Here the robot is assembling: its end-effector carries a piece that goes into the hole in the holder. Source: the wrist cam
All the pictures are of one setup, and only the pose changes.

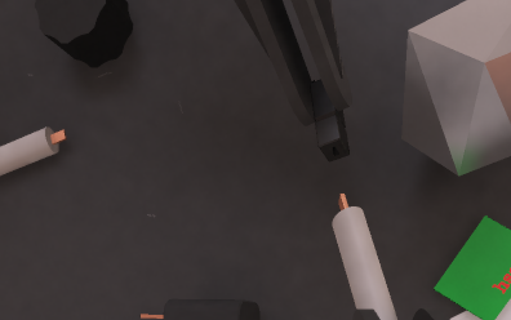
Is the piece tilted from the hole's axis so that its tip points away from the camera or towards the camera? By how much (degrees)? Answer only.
Away, 4°

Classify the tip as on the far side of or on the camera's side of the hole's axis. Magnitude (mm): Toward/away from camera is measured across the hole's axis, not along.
Camera's side, 4.0 mm

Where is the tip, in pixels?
[341, 197]

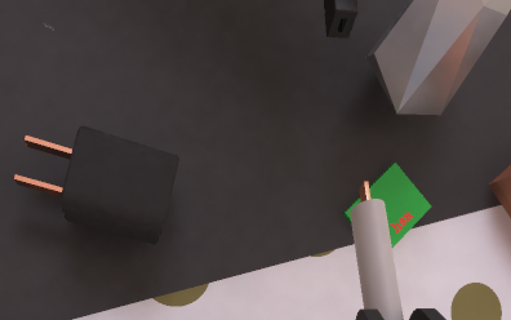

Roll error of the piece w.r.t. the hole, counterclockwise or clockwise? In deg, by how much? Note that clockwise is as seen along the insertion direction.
0°

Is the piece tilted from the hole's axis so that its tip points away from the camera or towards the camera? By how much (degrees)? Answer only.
Towards, 1°

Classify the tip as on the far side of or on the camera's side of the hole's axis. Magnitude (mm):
Far side, 2.2 mm

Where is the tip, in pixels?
[363, 185]

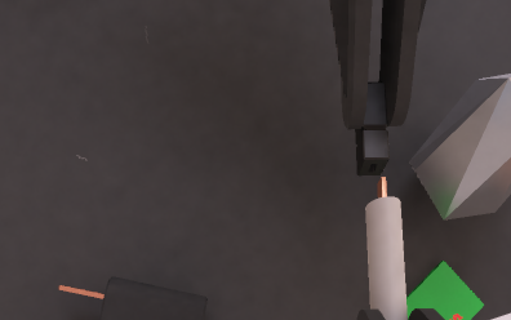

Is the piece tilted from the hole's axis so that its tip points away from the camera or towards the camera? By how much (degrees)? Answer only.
0°

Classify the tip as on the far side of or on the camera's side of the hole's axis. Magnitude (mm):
Camera's side, 1.0 mm

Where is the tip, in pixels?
[381, 180]

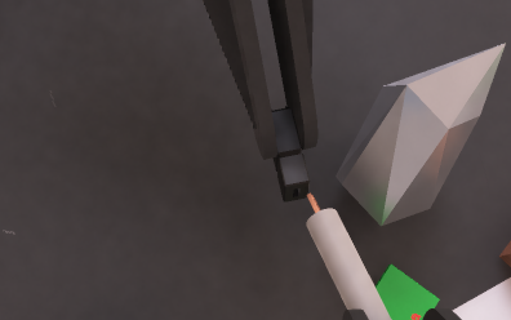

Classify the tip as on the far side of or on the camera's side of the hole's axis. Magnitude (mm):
Far side, 0.8 mm

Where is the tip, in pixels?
[310, 196]

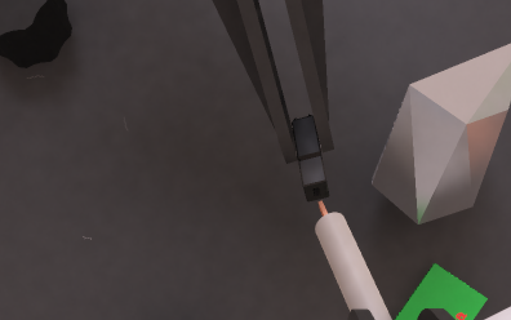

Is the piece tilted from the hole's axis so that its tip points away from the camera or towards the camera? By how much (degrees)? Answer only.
Away, 5°

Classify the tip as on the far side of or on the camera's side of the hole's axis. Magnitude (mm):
Camera's side, 2.4 mm

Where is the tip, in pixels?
[320, 205]

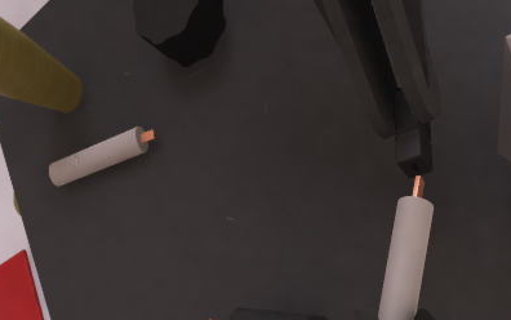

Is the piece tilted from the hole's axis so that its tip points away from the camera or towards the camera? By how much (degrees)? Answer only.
Towards, 5°

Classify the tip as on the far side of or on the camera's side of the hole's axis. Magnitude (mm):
Camera's side, 3.8 mm

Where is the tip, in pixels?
[420, 179]

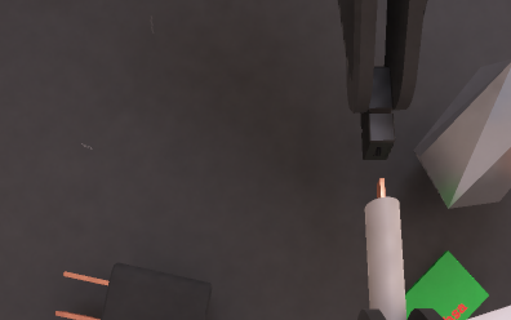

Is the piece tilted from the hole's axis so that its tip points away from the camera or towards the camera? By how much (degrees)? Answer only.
0°

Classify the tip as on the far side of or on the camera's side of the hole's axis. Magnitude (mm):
0.0 mm

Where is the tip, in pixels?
[380, 181]
